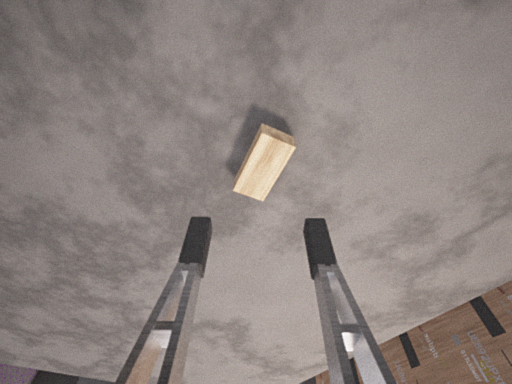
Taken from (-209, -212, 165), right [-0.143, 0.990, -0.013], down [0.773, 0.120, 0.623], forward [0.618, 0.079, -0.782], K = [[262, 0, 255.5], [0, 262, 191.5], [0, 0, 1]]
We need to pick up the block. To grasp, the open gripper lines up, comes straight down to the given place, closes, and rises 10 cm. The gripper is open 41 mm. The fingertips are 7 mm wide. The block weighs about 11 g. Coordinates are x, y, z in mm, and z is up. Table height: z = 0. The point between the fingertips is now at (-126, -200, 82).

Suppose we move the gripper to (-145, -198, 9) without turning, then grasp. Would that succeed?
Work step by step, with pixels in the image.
Open fingertips: (234, 118) and (300, 118)
Their height above the table: 9 mm
Way in: clear.
Between the pads: nothing. They close 4 mm to the side of it.
Answer: No

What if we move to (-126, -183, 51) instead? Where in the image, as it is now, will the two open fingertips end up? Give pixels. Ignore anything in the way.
(251, 186) and (326, 187)

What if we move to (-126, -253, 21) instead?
(141, 142) and (207, 143)
